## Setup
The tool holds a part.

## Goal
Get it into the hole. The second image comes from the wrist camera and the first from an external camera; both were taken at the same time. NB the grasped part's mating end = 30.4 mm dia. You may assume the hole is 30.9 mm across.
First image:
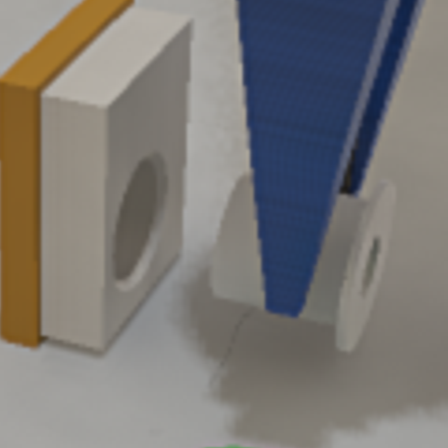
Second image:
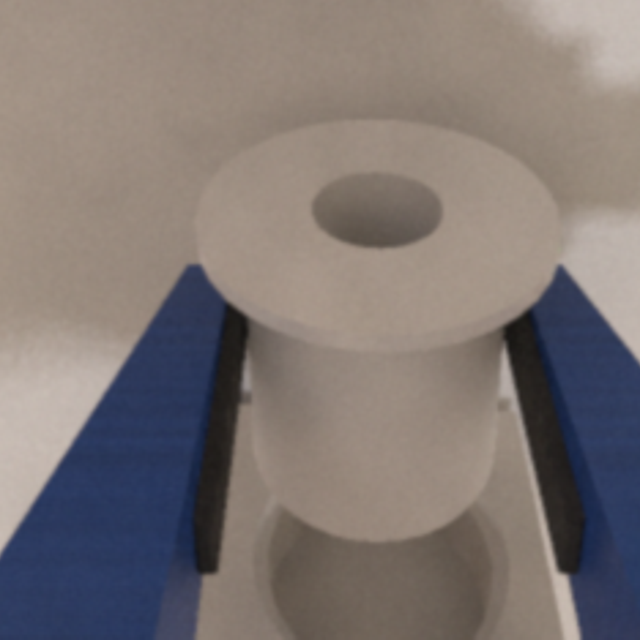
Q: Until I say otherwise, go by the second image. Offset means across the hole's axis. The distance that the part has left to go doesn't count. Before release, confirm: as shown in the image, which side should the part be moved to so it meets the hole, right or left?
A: Right
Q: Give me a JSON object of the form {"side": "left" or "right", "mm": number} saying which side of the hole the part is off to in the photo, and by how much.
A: {"side": "left", "mm": 2.1}
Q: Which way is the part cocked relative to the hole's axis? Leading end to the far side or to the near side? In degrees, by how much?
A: 2° to the near side
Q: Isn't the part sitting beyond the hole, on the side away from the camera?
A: No
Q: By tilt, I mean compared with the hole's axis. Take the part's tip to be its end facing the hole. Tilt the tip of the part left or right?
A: Left
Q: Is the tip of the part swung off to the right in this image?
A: Yes.
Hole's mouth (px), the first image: (140, 221)
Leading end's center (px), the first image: (232, 235)
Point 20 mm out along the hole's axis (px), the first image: (218, 238)
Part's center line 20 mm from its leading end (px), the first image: (313, 254)
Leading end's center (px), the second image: (373, 432)
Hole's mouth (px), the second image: (380, 549)
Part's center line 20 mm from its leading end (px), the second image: (375, 304)
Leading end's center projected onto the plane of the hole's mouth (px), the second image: (365, 552)
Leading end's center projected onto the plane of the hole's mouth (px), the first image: (144, 215)
